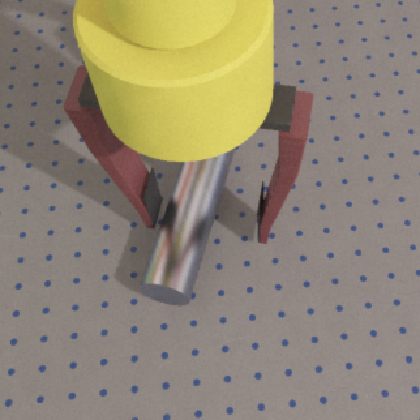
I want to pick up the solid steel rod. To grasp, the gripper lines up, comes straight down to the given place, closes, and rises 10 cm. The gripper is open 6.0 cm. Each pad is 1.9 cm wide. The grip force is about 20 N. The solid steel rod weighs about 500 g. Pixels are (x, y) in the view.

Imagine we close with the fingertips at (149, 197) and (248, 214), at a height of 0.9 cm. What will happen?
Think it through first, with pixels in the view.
Way in: clear.
The fingers overlap it by 1.9 cm from their tips.
Width at the pads: 2.8 cm
Once gripped, the pads press on it head-on.
Weight: about 500 g
Center of mass: (190, 212), 0.7 cm horizontally from the middle of where it's gripped
The pads can hold that.
Answer: It's held firmly, and lifts cleanly.
